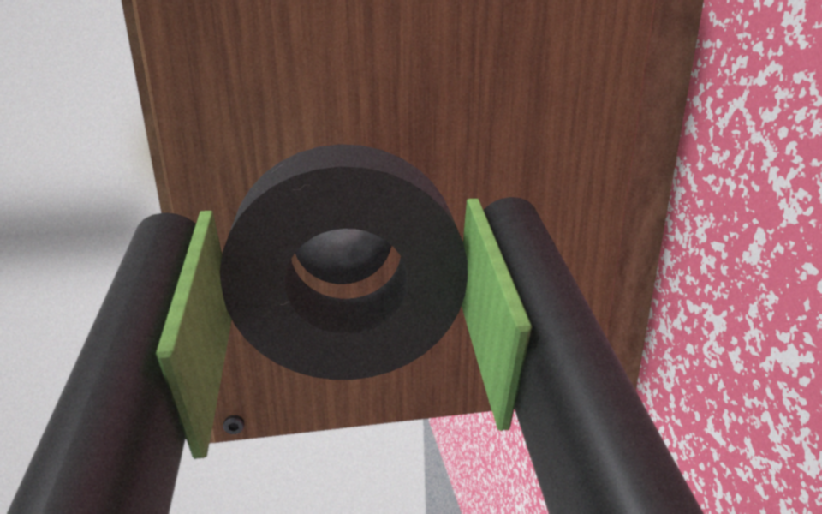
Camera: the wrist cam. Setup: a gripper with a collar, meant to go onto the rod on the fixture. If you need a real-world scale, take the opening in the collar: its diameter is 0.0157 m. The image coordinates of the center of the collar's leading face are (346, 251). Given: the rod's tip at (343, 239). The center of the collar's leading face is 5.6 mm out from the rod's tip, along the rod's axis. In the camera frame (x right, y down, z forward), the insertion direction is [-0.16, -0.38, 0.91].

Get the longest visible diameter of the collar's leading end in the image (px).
224
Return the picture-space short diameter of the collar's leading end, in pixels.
197
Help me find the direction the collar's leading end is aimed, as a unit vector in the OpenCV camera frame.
[-0.11, -0.47, 0.88]
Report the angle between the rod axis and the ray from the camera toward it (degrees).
21
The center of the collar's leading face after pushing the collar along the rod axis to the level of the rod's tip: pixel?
(344, 237)
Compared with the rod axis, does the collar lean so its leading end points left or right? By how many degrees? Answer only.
4 deg right
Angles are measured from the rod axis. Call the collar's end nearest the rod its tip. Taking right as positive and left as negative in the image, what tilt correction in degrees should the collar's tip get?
-4°
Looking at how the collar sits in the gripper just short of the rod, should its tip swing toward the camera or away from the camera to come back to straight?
Its tip should swing 5° away from the camera.
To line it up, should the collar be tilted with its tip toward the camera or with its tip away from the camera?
Tilt it 5° with its tip away from the camera.
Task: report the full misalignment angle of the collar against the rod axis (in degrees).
6
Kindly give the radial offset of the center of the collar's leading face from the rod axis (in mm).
0.3
